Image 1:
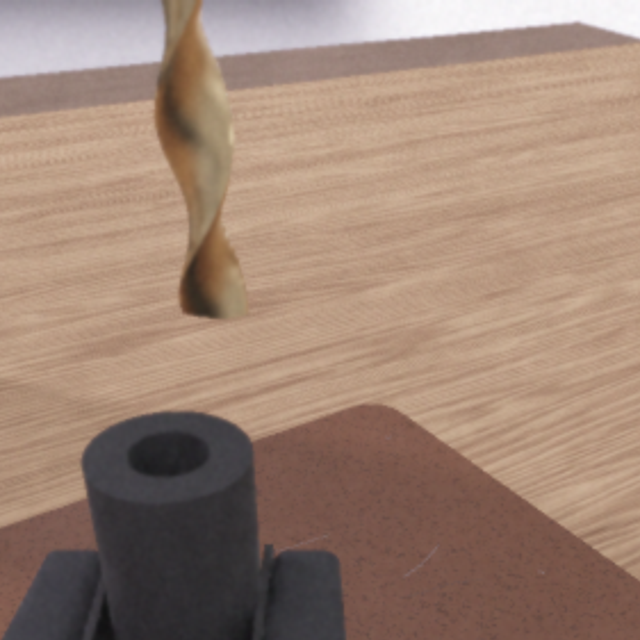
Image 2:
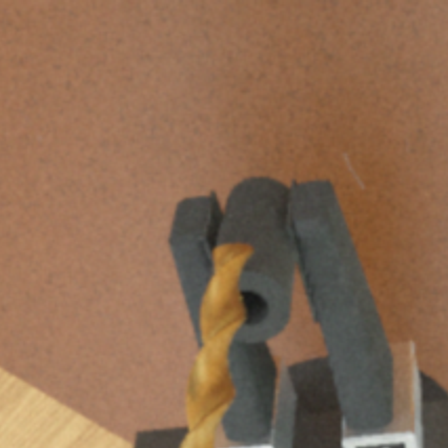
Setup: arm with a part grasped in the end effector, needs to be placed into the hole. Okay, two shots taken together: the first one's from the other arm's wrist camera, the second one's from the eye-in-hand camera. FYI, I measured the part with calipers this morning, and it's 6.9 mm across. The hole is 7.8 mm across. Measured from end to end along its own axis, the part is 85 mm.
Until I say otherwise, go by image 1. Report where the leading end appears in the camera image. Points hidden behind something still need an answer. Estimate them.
[214, 311]
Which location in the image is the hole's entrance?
[168, 453]
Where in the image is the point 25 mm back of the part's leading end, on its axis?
[185, 45]
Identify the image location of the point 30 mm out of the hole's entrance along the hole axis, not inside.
[124, 114]
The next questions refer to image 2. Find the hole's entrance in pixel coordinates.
[247, 307]
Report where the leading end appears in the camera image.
[233, 251]
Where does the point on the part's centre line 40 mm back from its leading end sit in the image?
[205, 428]
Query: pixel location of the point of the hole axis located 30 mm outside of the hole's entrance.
[230, 418]
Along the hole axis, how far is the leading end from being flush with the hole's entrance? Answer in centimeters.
0.71 cm
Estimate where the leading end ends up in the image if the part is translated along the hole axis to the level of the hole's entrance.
[238, 228]
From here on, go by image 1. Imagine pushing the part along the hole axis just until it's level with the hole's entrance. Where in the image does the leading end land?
[219, 373]
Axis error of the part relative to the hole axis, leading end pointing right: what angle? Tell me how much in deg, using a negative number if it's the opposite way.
1
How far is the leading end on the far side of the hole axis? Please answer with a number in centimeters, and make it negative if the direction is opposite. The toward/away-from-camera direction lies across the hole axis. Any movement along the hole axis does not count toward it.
1.50
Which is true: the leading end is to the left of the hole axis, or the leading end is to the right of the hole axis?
Right
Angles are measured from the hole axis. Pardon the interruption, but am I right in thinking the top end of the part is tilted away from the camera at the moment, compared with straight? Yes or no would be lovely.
No
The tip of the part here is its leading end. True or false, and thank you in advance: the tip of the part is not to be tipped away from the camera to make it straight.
True
